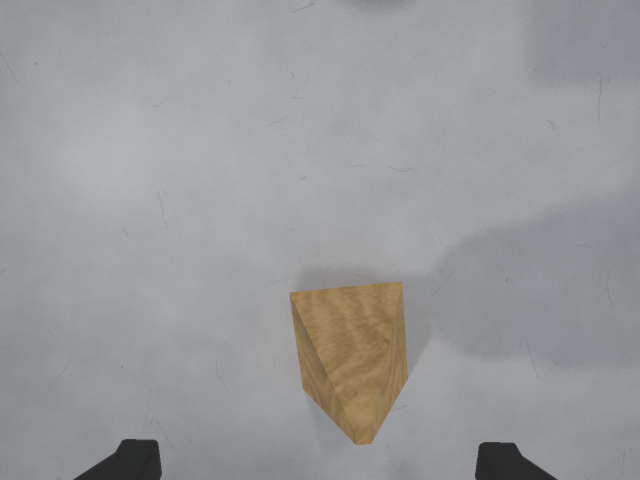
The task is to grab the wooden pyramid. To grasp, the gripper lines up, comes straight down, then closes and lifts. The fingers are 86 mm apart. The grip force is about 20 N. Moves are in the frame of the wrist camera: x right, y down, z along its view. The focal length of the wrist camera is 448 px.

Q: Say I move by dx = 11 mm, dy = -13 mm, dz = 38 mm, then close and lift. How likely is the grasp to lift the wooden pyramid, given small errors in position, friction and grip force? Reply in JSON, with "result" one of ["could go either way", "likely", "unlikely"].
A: {"result": "could go either way"}
